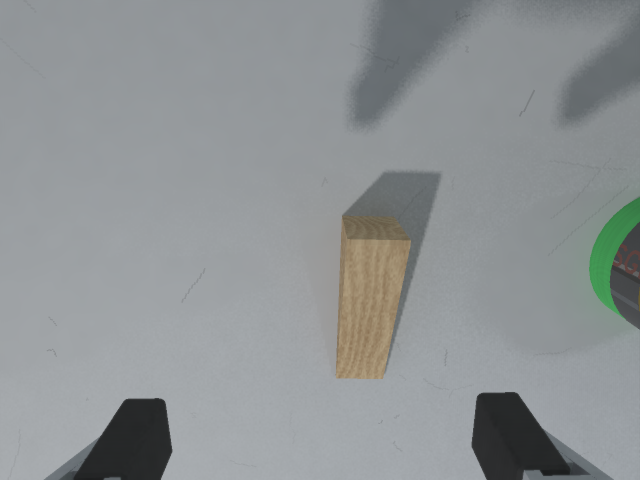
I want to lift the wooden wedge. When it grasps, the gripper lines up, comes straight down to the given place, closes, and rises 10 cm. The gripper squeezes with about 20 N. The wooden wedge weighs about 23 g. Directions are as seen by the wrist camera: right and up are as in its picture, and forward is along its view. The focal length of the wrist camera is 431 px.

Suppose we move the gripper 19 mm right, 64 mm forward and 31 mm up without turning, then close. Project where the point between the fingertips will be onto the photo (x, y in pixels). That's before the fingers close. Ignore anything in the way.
(373, 262)

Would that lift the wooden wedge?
No.

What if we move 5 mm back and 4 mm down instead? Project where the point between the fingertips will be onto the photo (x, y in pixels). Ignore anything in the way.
(321, 456)

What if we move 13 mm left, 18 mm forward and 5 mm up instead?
(269, 375)

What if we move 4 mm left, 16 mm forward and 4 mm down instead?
(304, 413)

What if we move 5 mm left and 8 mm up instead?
(298, 384)

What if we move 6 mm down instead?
(321, 449)

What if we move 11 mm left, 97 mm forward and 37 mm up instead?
(295, 245)

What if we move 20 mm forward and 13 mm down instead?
(321, 442)
